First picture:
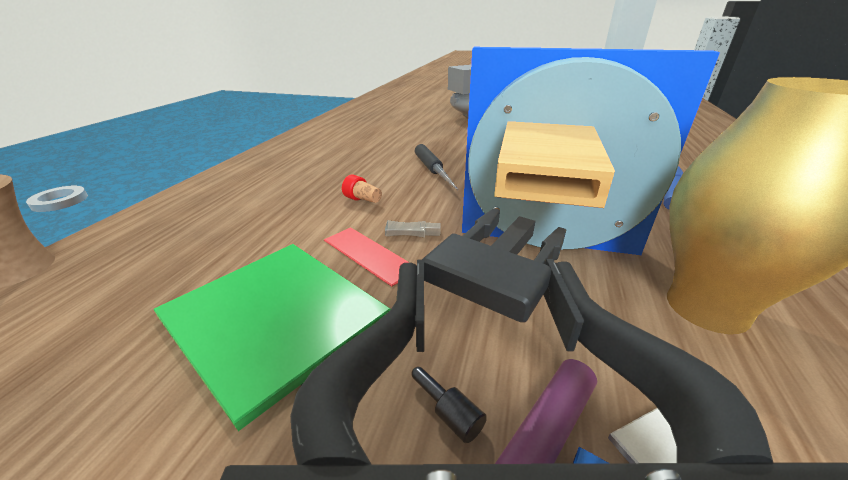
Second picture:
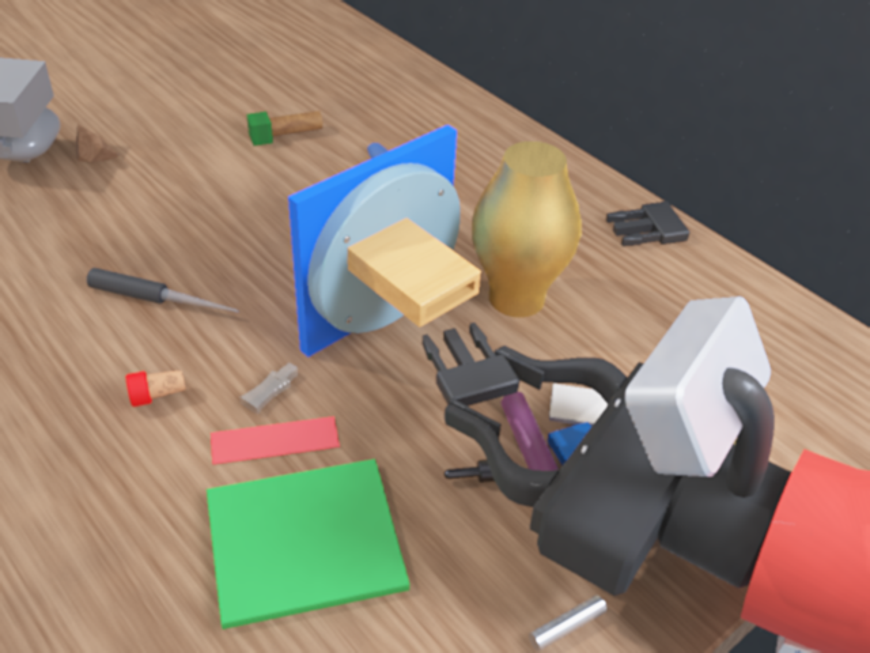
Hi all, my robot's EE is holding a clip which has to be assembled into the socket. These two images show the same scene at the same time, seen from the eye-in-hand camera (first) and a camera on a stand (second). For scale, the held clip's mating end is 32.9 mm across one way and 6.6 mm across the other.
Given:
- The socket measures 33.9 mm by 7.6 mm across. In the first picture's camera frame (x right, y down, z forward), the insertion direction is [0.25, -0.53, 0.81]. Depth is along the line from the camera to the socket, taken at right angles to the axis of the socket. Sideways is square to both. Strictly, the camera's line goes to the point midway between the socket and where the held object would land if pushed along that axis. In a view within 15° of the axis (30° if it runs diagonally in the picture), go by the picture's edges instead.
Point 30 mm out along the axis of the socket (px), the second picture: (491,330)
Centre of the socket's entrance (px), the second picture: (450,299)
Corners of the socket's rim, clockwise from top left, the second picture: (426,307), (475,279), (474,290), (425,319)
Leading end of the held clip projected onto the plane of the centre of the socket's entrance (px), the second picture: (439,325)
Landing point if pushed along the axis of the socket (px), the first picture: (526,216)
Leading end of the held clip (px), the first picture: (526,225)
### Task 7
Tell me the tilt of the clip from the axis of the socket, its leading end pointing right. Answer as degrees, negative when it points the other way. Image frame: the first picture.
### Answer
20
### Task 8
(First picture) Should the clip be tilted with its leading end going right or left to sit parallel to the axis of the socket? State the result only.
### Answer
Left
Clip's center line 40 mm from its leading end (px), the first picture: (479,279)
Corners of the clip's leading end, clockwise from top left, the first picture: (492,207), (566,229), (563,244), (491,222)
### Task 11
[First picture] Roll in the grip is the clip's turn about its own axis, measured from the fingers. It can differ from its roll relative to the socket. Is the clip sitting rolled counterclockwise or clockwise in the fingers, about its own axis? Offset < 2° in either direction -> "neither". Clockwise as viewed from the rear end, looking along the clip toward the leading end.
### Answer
neither
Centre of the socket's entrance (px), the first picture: (550,185)
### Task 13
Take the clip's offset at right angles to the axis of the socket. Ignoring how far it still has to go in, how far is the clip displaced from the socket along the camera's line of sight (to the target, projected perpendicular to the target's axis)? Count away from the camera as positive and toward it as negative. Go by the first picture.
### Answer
+13.3 mm
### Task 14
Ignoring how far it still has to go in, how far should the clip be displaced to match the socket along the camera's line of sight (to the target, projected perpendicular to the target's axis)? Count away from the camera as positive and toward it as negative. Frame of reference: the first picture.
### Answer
-13.3 mm
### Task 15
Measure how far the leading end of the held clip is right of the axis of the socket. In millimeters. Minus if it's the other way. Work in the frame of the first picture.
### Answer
-9.1
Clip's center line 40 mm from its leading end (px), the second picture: (480,386)
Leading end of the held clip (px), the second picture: (448,333)
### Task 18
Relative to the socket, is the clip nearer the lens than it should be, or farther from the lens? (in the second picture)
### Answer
Farther
